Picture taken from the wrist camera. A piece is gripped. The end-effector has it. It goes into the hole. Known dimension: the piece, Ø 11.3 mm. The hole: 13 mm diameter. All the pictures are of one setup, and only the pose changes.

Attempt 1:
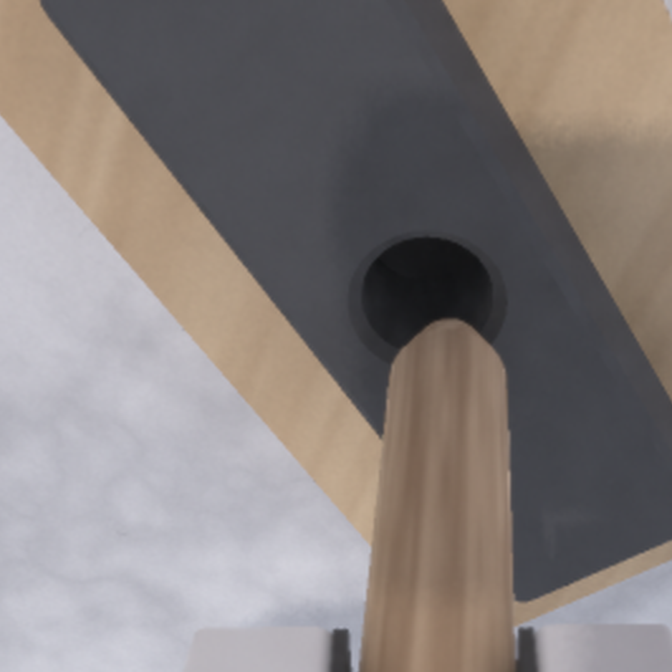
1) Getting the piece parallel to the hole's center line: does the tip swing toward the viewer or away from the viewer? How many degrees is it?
toward, 3.5 degrees

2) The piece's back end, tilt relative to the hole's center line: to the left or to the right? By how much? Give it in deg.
left, 1.9 degrees
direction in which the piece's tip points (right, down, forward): [0.02, -0.66, 0.76]

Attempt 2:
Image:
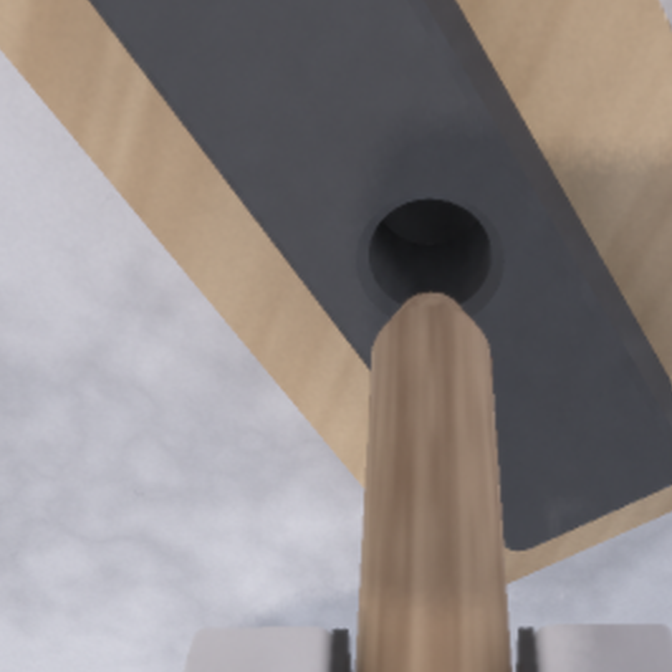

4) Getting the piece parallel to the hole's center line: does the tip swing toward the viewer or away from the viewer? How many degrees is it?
0.0 degrees

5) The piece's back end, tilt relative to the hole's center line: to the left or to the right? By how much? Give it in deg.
0.0 degrees
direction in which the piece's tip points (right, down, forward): [-0.02, -0.70, 0.71]

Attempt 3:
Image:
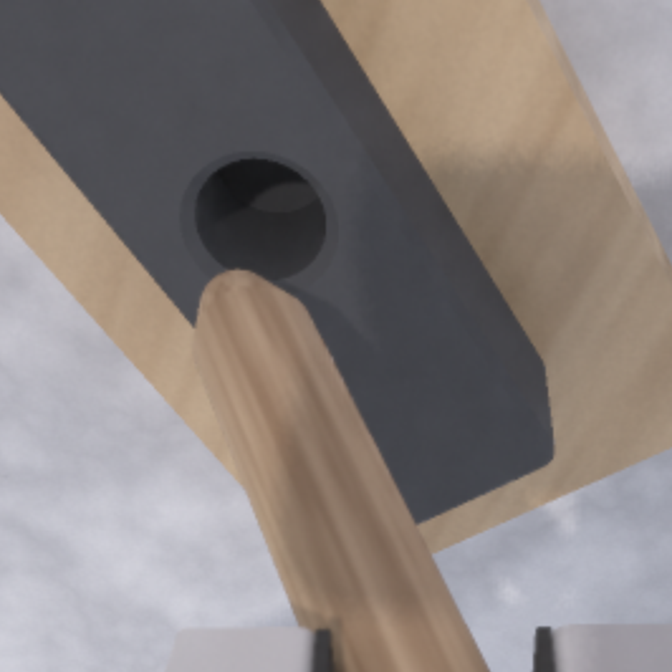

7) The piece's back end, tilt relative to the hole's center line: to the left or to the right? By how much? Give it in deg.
right, 20.7 degrees
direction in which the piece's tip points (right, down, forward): [-0.36, -0.72, 0.60]

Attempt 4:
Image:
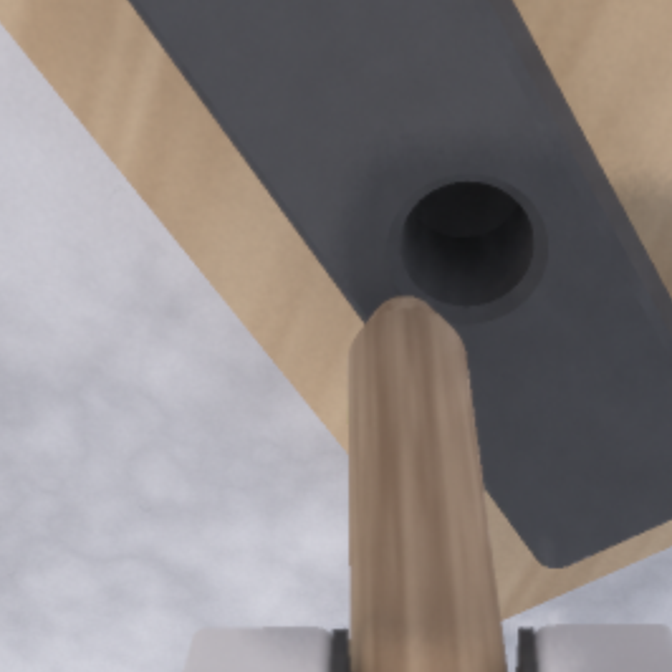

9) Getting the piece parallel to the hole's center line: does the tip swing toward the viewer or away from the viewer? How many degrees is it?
away, 0.8 degrees

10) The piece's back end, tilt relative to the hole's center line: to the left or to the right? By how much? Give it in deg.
right, 2.7 degrees
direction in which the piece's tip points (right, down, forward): [-0.06, -0.69, 0.72]

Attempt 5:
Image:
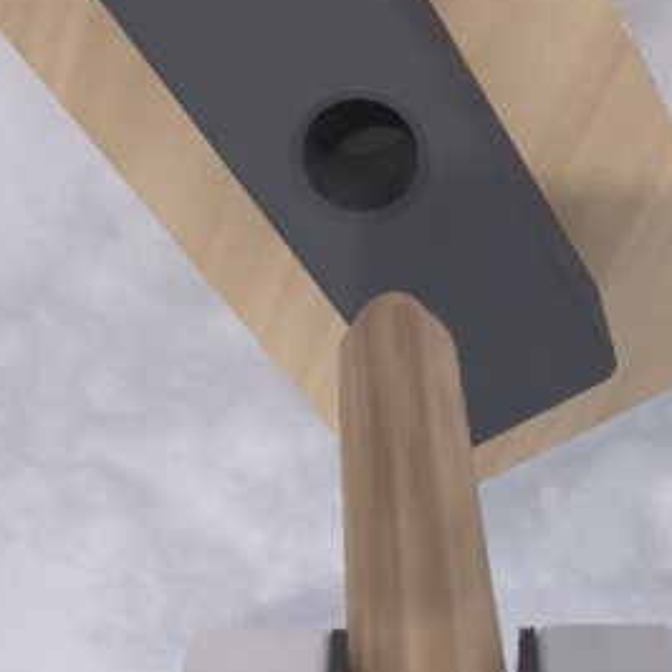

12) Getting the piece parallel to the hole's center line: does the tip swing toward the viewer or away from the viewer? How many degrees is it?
0.0 degrees

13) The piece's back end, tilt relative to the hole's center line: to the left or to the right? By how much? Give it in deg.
right, 2.1 degrees
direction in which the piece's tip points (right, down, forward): [-0.08, -0.70, 0.71]

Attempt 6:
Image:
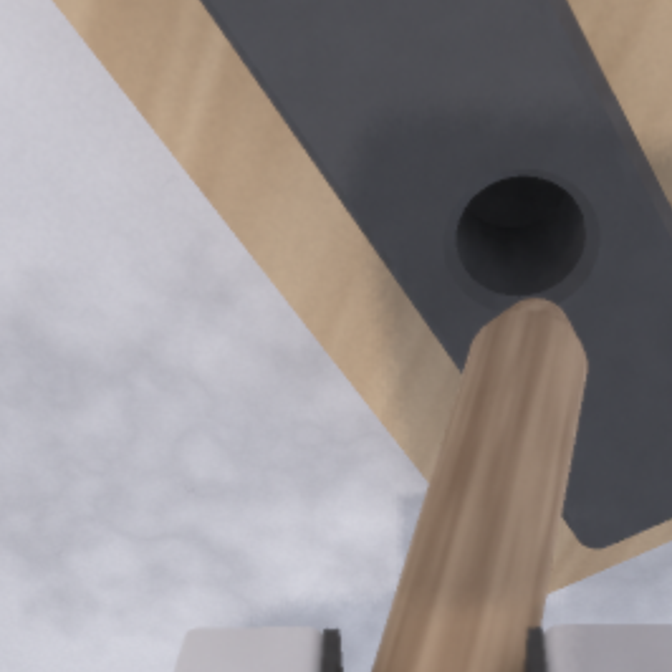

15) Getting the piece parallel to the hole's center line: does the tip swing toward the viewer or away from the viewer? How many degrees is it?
toward, 1.9 degrees

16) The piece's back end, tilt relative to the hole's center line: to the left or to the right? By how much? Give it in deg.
left, 10.8 degrees
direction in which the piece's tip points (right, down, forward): [0.18, -0.69, 0.71]

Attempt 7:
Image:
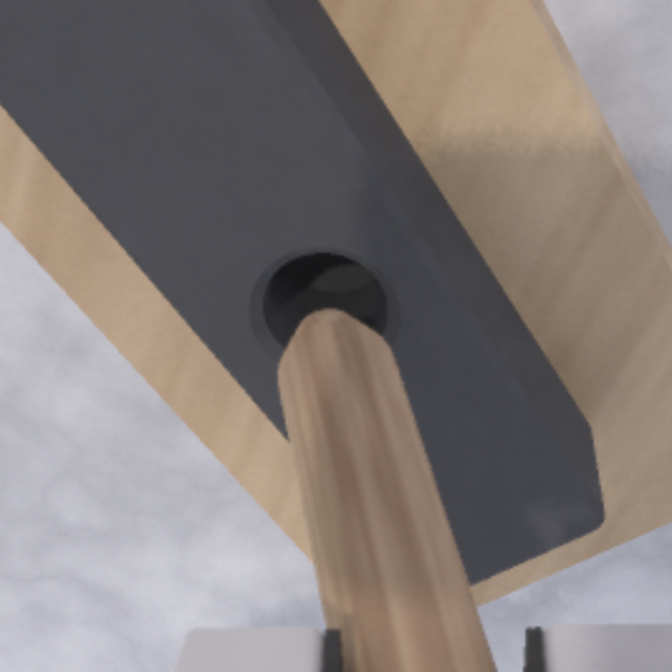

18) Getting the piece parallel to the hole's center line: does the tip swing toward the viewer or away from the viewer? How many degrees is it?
toward, 3.2 degrees

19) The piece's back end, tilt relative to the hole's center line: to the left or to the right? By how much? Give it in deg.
right, 10.4 degrees
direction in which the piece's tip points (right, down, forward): [-0.20, -0.67, 0.72]

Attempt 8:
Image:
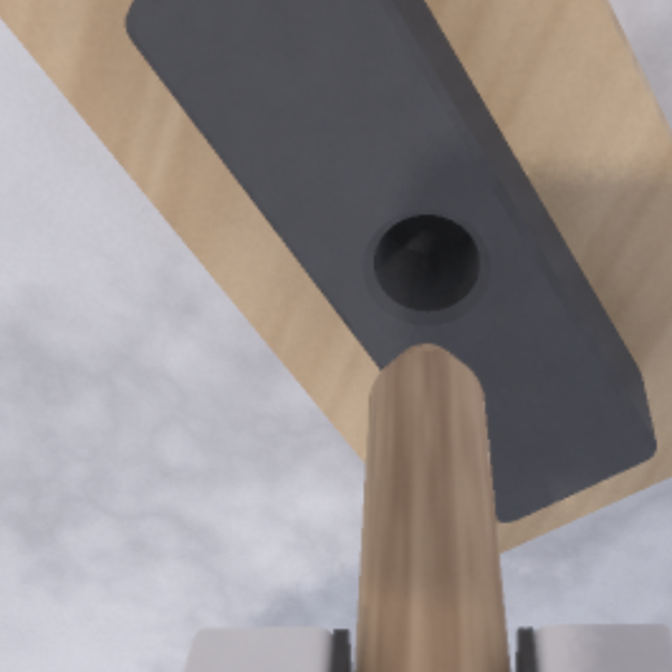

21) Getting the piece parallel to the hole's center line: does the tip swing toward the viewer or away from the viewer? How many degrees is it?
toward, 7.1 degrees

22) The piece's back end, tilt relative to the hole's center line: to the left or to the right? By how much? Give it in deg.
right, 0.5 degrees
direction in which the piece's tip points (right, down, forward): [-0.03, -0.61, 0.79]
